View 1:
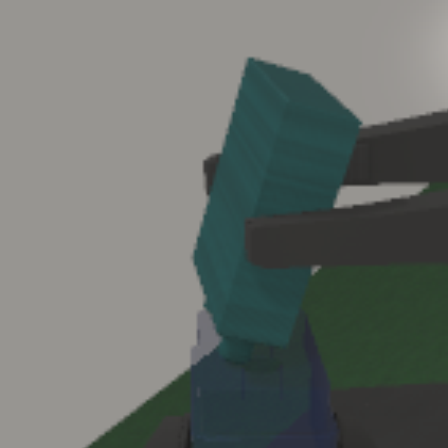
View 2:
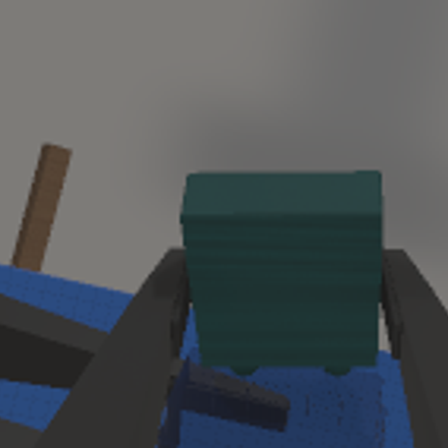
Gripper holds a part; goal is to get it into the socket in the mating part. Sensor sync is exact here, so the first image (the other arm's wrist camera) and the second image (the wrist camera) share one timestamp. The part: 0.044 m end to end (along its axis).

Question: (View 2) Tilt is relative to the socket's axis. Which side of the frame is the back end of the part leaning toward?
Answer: Left
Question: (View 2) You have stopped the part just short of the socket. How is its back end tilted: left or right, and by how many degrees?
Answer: Left, 5.2°
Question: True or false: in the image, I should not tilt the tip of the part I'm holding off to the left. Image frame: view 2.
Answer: False
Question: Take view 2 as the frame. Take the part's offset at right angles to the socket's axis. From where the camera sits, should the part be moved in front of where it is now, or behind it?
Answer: in front
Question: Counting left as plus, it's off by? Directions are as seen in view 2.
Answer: -2 mm
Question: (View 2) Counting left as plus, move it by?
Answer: 2 mm
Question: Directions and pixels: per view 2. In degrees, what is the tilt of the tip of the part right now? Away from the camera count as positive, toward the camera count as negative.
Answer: +15.9°
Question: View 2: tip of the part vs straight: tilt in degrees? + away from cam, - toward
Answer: +15.9°
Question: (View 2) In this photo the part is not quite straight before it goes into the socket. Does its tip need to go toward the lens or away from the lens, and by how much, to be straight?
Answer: Toward the lens, 15.9°
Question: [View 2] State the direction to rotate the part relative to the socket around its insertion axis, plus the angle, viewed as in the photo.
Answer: clockwise, 7.2°
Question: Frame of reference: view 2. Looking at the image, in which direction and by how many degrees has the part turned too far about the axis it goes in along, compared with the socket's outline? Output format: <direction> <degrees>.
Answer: counterclockwise 7.2
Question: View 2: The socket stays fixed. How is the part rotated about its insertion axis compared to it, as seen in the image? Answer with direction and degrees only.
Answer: counterclockwise 7.2 degrees
